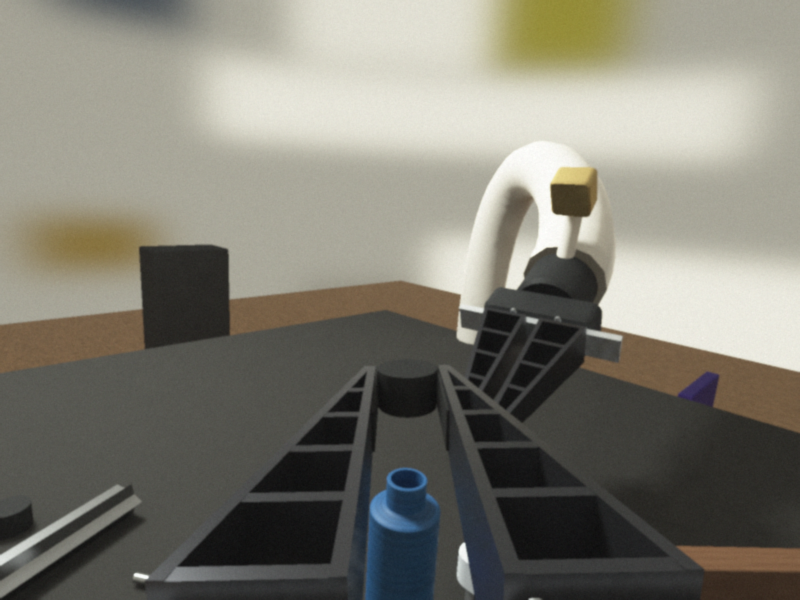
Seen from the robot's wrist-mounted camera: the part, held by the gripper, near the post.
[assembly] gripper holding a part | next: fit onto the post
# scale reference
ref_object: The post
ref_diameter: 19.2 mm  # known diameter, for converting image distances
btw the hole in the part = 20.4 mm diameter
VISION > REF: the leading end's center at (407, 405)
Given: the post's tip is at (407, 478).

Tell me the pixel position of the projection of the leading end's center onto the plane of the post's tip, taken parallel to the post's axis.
(401, 503)
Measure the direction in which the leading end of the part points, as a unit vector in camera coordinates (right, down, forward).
[0.01, 0.98, 0.18]
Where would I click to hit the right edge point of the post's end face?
(427, 480)
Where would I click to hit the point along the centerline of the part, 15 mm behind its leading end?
(407, 371)
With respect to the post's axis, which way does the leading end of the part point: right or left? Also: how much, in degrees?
Right, 4°
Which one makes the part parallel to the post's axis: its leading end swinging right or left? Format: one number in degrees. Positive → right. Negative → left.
-4
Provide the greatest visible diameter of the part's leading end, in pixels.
58 px
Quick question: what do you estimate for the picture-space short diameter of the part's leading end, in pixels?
23 px
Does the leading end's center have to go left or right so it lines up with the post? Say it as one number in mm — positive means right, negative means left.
2
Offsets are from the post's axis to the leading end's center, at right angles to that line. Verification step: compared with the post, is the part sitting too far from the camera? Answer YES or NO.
NO
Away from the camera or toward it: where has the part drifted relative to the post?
Toward it
